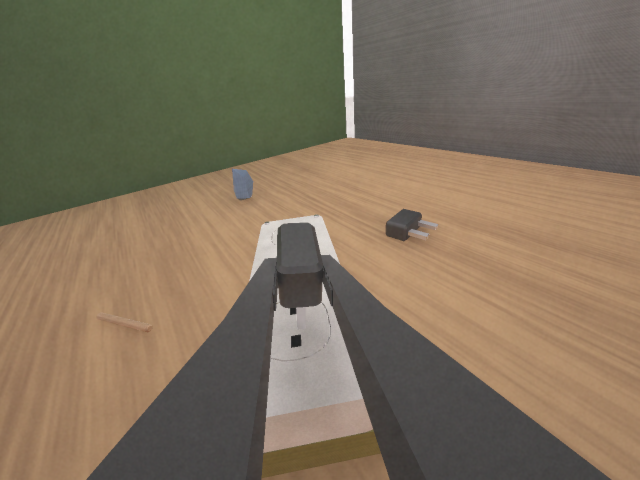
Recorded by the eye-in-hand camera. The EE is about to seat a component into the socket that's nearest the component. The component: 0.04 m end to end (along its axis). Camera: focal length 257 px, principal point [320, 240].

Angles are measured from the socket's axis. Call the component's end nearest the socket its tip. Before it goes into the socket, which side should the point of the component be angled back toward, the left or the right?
It should be angled back toward the right.
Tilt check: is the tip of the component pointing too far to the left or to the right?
left
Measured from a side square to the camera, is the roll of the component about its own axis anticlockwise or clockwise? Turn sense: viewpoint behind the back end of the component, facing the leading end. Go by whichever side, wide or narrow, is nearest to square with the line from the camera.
Anticlockwise
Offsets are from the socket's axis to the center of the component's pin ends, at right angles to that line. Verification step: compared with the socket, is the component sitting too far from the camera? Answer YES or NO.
YES
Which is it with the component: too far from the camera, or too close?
Too far from the camera, 5 mm.
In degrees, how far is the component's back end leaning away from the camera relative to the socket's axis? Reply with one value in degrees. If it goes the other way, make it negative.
-8
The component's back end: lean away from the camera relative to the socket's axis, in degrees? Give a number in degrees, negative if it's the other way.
-8
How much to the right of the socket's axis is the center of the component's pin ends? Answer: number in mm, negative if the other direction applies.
4
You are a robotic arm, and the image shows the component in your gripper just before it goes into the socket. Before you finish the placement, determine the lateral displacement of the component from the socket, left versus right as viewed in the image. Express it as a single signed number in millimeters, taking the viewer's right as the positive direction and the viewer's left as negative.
+4 mm
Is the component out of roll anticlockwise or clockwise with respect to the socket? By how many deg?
0°
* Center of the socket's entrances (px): [295, 324]
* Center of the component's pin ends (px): [299, 307]
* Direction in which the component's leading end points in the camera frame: [-0.02, 0.85, 0.53]
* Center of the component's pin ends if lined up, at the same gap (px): [293, 314]
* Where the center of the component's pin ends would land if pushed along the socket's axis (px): [301, 316]
